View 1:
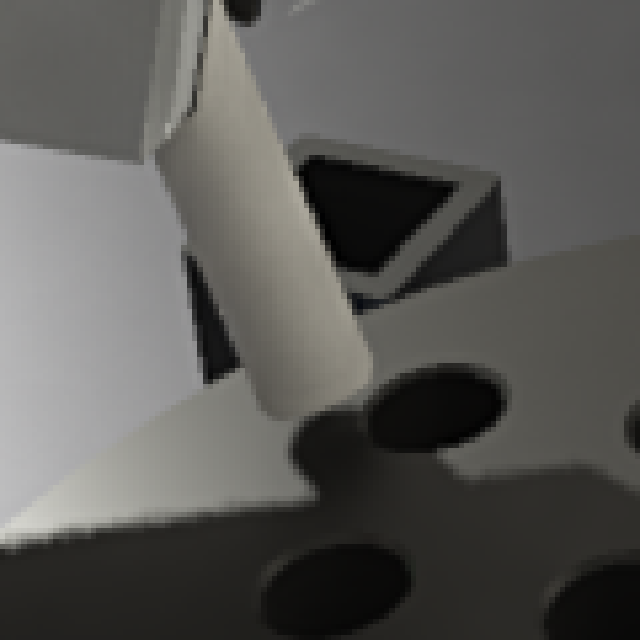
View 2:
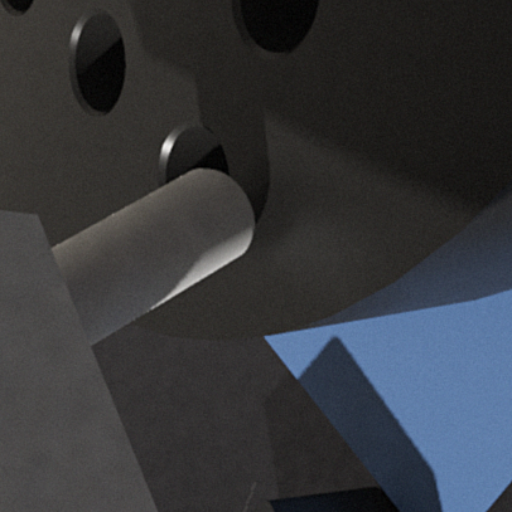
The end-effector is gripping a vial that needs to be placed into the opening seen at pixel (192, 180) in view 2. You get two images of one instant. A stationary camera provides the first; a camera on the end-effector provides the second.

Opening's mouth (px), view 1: (434, 407)
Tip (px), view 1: (321, 394)
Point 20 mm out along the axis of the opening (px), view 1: (386, 203)
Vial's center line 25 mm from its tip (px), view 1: (205, 124)
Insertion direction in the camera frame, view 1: [0.21, 0.90, 0.39]
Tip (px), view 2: (220, 210)
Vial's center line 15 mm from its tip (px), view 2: (115, 270)
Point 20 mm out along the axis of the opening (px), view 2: (35, 198)
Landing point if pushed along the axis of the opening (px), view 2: (243, 207)
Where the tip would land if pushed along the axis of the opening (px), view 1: (328, 424)

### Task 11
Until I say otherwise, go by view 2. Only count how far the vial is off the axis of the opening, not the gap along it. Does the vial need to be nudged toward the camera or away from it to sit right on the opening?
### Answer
Away from it

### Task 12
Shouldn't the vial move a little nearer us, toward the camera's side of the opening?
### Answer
No

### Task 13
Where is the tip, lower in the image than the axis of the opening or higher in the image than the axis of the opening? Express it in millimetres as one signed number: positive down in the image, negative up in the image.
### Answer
4

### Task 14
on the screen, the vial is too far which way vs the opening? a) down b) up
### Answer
a

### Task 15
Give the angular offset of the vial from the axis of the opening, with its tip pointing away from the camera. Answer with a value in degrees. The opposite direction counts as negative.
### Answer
5.0

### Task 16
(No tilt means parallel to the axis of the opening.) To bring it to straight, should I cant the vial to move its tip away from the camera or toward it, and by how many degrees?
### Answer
Tip toward the camera, 5.0°

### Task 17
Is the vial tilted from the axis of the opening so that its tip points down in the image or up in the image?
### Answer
Up

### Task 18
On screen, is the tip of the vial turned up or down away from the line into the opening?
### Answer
up
